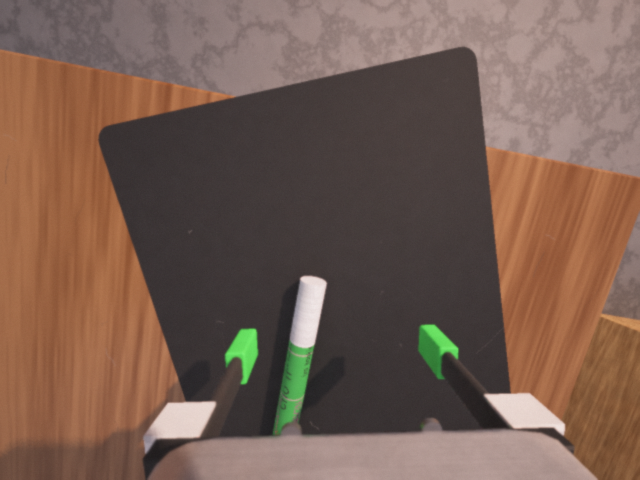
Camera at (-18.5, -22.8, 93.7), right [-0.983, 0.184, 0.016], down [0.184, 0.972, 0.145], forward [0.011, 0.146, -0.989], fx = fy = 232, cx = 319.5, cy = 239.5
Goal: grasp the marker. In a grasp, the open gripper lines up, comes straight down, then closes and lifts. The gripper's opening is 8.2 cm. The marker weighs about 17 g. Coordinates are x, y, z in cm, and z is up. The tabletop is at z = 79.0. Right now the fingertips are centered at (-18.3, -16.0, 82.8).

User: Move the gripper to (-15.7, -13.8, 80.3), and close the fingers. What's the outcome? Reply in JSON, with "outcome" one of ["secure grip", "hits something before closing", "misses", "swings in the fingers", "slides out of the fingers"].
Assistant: {"outcome": "slides out of the fingers"}
